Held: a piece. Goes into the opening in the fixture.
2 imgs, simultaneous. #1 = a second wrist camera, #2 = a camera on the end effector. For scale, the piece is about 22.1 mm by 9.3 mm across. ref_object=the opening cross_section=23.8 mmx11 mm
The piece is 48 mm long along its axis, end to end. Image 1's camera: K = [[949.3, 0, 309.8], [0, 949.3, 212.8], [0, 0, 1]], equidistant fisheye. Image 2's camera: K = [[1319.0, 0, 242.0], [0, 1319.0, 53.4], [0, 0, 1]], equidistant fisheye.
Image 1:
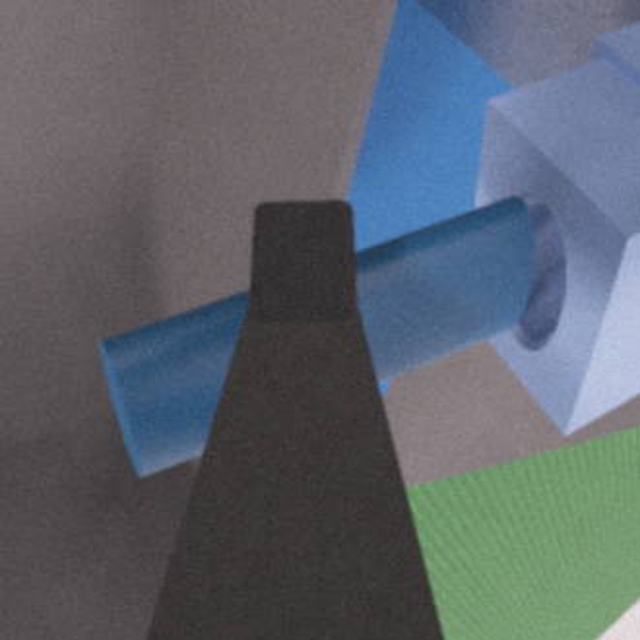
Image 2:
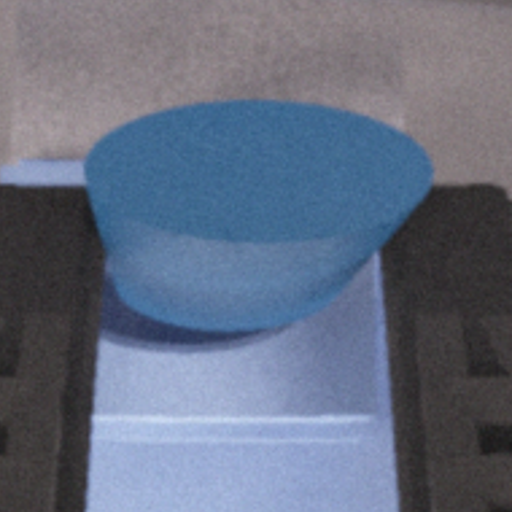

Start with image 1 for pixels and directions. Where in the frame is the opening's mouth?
[530, 279]
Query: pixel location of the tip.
[507, 267]
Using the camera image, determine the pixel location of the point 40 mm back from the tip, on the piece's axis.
[193, 387]
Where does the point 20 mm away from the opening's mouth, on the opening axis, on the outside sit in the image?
[393, 342]
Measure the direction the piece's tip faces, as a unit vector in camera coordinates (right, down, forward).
[0.90, -0.30, 0.33]
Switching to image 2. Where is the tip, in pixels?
[228, 284]
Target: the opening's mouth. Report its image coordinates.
[184, 290]
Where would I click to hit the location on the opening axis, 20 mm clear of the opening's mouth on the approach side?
[174, 261]
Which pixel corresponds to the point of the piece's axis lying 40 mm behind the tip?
[252, 198]
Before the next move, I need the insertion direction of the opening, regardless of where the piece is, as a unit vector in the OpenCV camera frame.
[0.00, 0.30, 0.95]
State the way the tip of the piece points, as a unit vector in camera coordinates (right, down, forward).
[-0.05, 0.32, 0.95]
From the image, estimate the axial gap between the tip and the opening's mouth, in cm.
0.43 cm
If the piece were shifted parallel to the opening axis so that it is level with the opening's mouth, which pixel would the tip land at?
[228, 289]
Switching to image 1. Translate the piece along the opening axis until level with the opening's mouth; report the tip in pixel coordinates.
[535, 254]
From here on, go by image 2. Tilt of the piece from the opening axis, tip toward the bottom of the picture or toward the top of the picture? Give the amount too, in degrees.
down, 1°
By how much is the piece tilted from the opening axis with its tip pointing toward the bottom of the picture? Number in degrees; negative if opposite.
1
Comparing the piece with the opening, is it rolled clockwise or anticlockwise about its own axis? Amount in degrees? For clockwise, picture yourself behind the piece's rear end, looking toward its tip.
0°
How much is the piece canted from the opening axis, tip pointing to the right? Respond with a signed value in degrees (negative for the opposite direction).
-3
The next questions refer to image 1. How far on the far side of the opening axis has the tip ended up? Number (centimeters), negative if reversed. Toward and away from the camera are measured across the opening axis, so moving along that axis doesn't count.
-0.37
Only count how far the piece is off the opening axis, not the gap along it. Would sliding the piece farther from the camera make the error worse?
No
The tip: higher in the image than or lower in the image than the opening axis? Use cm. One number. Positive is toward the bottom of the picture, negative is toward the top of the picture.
-0.25
